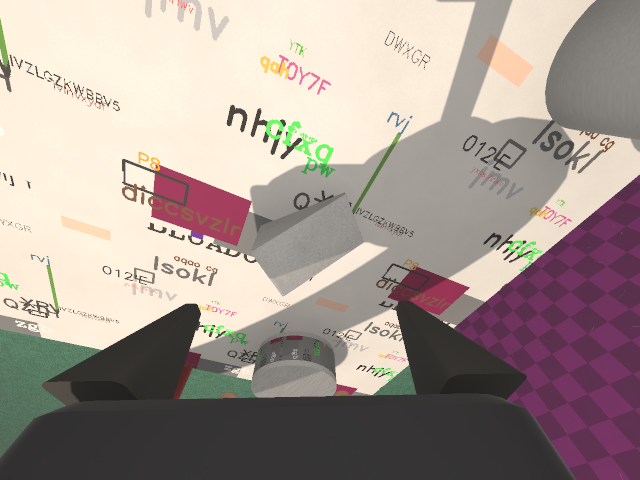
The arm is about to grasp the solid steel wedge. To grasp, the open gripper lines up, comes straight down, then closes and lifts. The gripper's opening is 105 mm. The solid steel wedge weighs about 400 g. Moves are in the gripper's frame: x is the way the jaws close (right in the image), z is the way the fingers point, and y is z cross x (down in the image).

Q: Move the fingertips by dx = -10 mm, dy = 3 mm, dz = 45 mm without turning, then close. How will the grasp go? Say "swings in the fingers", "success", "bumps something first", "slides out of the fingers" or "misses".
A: slides out of the fingers
